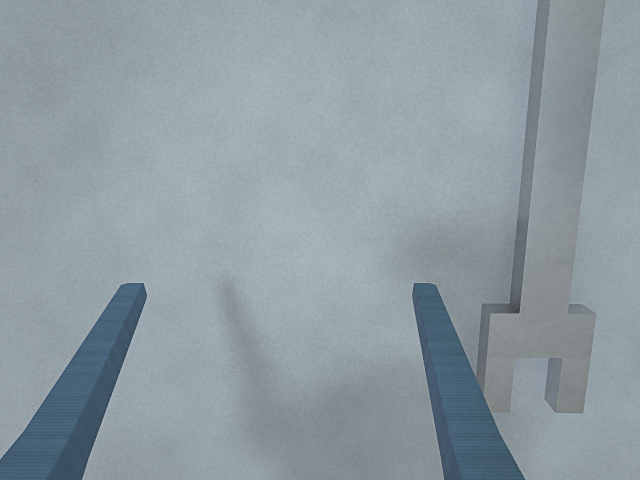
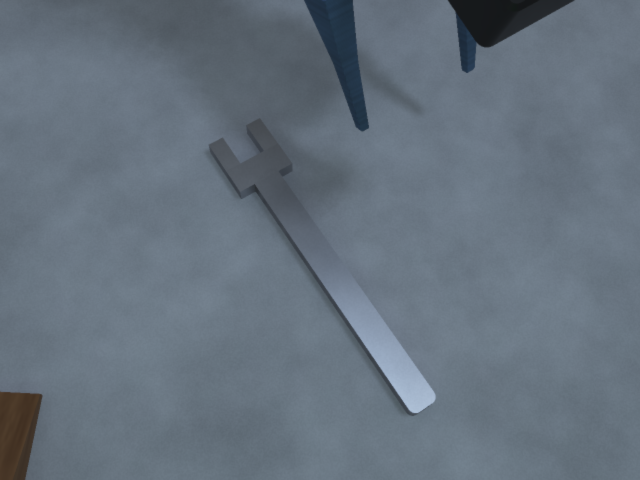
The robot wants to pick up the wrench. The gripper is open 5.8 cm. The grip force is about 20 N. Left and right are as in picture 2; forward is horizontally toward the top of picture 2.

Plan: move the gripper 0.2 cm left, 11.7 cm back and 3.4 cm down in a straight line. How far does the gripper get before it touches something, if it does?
All the way
